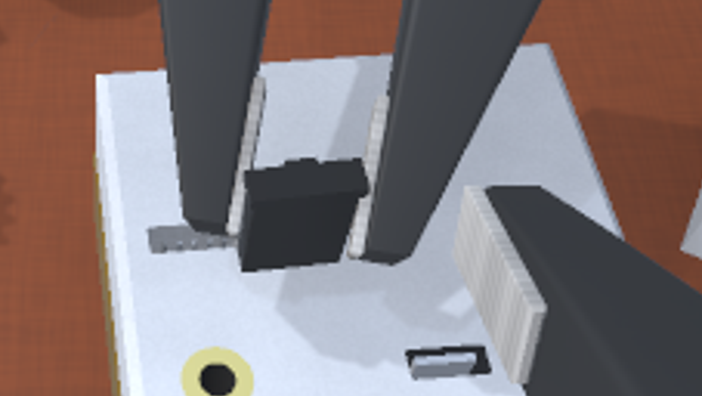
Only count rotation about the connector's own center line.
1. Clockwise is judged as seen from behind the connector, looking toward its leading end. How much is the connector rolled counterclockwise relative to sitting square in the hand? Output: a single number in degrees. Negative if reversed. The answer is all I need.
20.5
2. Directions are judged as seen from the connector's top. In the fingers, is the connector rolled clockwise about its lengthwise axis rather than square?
No
